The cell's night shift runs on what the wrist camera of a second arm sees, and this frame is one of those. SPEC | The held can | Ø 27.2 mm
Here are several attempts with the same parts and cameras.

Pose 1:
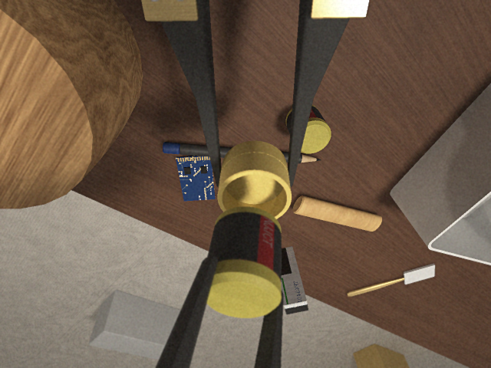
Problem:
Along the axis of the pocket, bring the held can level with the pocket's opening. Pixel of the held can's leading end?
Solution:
(248, 201)

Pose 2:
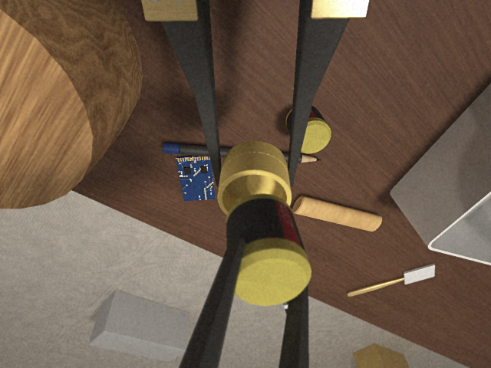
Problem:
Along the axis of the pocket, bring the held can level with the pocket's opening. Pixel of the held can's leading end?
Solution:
(258, 196)

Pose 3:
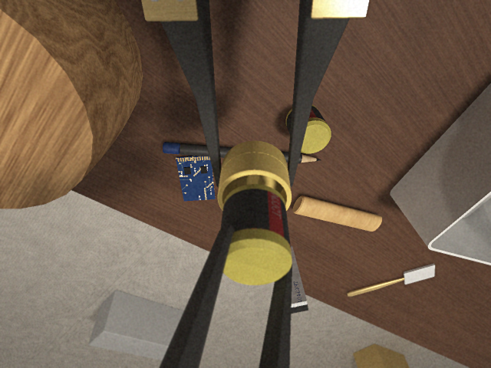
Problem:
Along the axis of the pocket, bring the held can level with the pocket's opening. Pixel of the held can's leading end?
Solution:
(254, 199)

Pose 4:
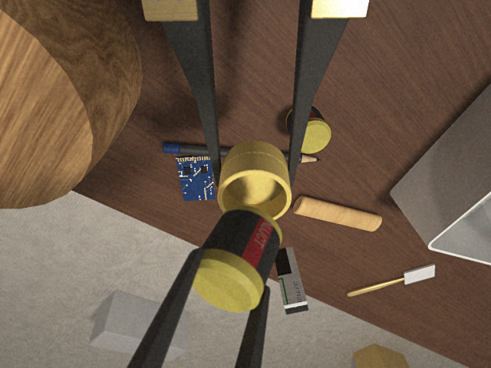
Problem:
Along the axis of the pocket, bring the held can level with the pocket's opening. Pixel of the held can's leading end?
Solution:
(252, 206)

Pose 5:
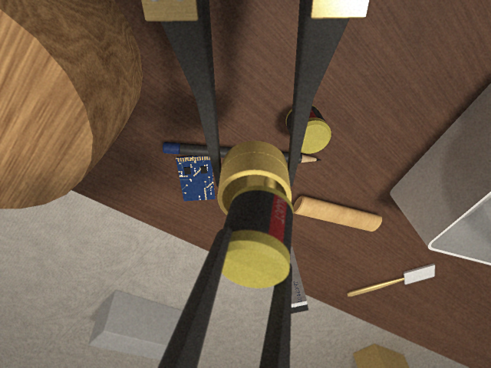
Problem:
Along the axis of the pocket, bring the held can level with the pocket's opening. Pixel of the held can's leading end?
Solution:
(262, 199)

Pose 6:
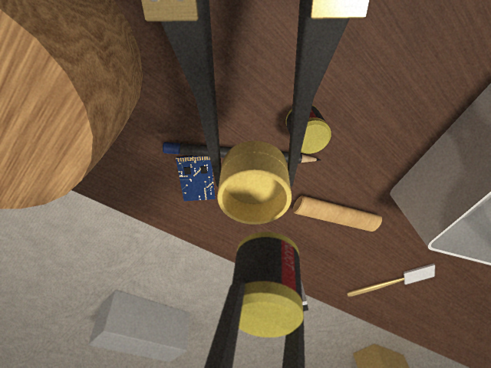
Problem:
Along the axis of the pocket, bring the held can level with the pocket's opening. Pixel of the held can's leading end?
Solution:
(266, 224)

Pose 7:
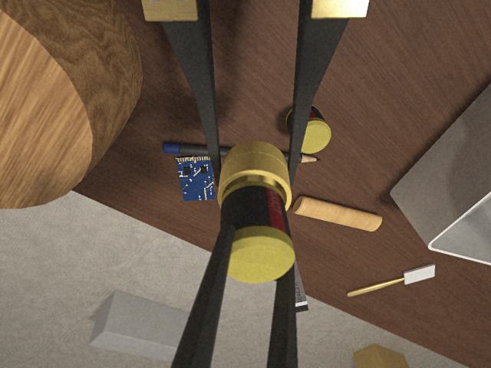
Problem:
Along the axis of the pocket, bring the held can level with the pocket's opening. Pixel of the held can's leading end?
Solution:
(252, 196)

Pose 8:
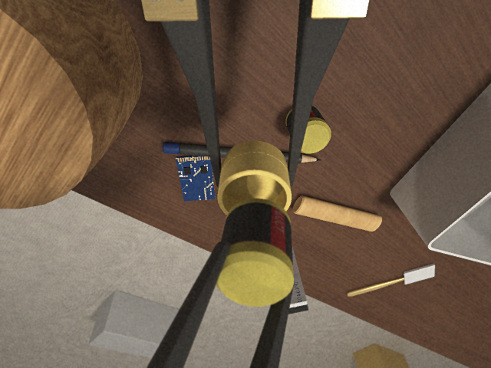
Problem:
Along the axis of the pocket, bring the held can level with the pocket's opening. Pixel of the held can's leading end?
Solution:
(258, 203)
